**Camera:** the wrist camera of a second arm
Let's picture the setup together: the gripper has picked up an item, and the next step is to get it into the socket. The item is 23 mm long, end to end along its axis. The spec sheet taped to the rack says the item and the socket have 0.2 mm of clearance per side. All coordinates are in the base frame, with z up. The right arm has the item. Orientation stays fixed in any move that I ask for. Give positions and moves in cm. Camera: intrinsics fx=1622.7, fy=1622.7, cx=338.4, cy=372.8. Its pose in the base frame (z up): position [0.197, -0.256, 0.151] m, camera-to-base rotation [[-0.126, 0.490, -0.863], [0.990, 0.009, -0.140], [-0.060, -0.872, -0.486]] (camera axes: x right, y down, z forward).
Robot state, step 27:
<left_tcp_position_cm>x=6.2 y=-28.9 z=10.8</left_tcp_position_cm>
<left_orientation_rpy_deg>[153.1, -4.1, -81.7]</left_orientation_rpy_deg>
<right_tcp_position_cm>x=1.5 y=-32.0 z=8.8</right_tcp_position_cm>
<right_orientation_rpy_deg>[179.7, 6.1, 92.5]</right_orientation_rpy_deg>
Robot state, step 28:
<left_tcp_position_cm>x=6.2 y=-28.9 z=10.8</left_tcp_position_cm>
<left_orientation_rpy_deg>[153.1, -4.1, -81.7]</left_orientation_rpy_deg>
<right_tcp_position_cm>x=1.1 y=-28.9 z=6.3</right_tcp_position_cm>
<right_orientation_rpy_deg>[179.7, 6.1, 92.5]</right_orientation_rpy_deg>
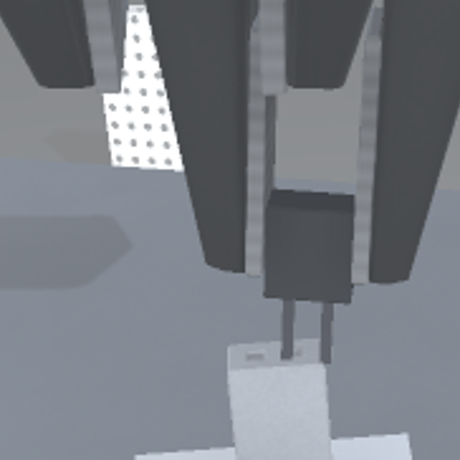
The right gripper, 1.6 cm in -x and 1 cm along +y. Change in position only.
x=-1.6 y=1.0 z=0.0

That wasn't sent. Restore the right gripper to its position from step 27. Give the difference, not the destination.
x=0.4 y=-3.1 z=2.5
